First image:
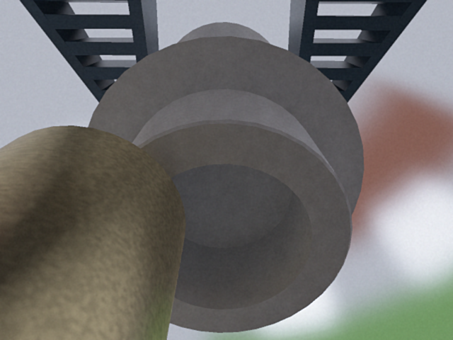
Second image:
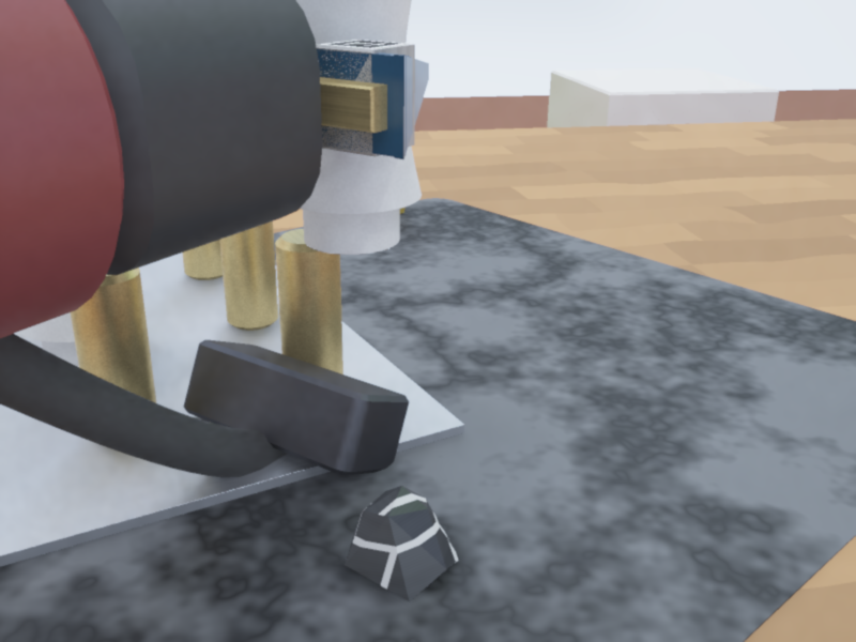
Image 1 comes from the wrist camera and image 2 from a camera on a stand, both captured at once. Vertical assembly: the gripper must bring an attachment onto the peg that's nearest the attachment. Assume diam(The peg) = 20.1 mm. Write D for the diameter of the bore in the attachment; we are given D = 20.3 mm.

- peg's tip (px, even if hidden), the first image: [94, 209]
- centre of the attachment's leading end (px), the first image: [223, 244]
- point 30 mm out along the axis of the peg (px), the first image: [149, 124]
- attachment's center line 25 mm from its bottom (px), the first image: [223, 158]
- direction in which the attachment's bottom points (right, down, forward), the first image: [0.01, 0.43, -0.90]
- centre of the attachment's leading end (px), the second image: [352, 239]
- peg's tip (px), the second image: [307, 236]
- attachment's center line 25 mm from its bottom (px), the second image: [350, 159]
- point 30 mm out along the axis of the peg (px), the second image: [303, 139]
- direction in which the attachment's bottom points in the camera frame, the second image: [-0.01, 0.92, 0.40]
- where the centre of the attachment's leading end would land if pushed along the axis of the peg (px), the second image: [352, 240]
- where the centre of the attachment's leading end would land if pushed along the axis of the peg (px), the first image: [223, 245]

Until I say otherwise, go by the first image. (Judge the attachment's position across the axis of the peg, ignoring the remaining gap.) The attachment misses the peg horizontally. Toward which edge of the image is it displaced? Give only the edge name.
right

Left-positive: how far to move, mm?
15 mm

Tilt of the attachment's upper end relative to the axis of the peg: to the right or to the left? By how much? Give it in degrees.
0.0°

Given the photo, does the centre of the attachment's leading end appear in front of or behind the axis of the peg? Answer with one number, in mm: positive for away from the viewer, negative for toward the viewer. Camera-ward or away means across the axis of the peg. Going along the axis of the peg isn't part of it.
0

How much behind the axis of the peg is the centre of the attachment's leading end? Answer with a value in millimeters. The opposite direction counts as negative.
0

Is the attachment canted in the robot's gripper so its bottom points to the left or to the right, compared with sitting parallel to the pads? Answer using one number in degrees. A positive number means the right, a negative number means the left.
0.0
